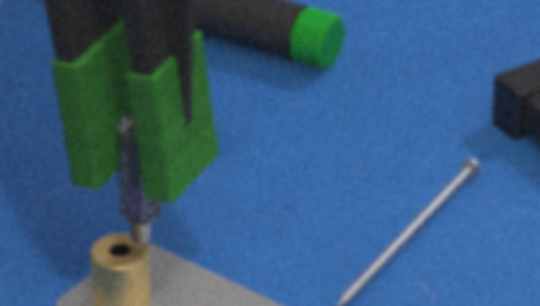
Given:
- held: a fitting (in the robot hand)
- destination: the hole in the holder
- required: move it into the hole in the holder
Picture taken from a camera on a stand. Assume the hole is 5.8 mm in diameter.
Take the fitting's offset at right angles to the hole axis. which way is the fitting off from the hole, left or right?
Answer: right

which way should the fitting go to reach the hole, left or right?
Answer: left

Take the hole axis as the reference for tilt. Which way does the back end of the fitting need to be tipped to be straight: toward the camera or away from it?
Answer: The back end needs to be tipped away from the camera.
